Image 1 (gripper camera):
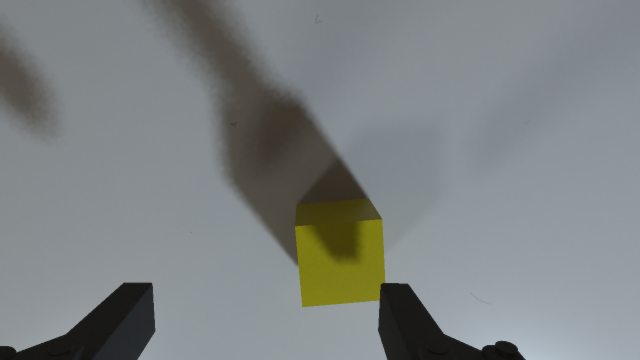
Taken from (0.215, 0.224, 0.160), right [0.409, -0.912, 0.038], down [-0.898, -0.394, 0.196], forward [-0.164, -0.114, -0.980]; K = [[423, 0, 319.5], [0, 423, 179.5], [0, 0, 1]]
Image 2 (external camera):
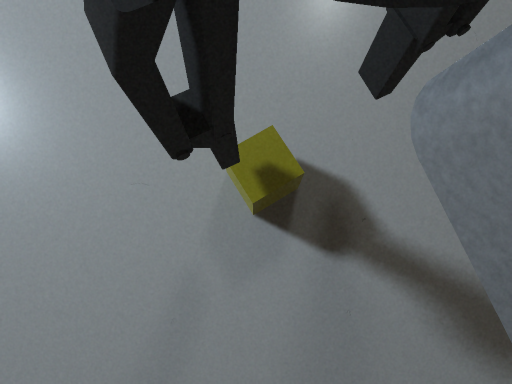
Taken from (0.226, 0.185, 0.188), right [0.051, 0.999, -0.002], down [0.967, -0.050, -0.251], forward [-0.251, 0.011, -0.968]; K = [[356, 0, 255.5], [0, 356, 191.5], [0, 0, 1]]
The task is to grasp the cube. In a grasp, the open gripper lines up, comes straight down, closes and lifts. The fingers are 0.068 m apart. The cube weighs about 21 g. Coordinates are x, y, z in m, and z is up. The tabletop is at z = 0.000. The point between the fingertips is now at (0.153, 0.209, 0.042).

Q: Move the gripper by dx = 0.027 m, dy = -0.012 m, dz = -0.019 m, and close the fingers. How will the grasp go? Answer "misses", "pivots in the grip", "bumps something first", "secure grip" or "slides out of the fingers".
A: secure grip
